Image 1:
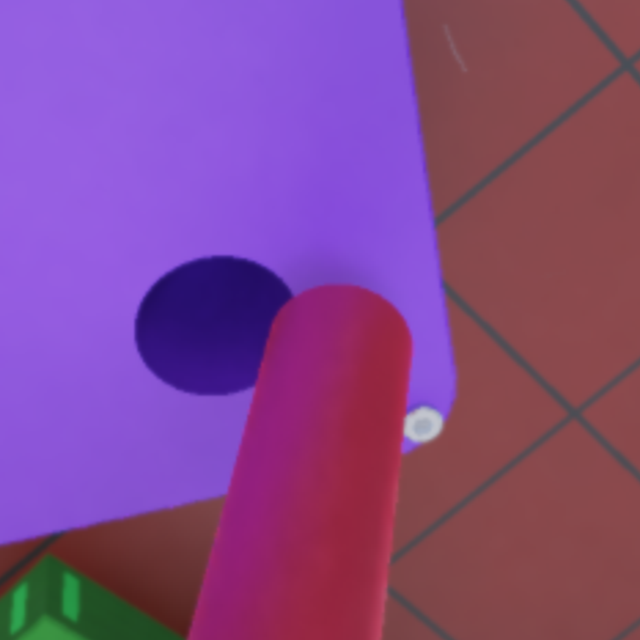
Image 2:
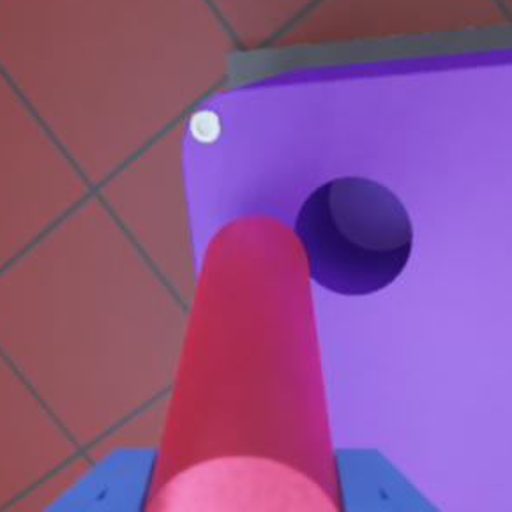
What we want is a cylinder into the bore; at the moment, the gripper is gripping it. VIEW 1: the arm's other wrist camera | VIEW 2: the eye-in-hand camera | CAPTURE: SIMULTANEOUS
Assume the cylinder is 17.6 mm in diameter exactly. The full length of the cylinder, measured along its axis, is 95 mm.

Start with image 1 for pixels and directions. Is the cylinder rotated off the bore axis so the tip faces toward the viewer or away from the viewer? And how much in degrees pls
away, 2 degrees
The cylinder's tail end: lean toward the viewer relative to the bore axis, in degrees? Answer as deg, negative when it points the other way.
2
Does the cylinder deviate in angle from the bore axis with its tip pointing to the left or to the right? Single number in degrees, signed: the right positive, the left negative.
13
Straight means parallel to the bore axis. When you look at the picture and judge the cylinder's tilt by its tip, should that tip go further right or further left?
The tip should go further left.
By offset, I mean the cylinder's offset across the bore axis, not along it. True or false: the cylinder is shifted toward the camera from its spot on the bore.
True
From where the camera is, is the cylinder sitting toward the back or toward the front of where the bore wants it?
front
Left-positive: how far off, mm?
-14.6 mm
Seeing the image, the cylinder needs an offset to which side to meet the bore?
The left
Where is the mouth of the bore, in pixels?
(217, 327)
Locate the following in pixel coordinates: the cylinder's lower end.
(341, 346)
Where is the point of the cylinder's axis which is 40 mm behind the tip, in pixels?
(300, 561)
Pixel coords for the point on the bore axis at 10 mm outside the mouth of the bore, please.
(222, 369)
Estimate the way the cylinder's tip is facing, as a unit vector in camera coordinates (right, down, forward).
[0.00, -0.39, 0.92]
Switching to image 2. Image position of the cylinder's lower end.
(255, 268)
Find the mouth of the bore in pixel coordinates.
(352, 237)
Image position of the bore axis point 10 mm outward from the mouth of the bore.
(343, 250)
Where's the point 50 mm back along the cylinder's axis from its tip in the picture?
(250, 370)
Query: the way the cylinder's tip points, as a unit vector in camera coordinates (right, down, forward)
[0.00, -0.40, 0.92]
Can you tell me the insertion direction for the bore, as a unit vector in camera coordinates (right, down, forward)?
[0.22, -0.38, 0.90]
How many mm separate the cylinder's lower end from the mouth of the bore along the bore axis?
12.9 mm
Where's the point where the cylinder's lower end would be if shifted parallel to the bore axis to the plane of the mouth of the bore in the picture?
(271, 251)
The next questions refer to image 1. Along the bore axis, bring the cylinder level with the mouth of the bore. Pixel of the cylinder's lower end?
(329, 293)
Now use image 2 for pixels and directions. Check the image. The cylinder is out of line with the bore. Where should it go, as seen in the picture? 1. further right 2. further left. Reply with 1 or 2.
1
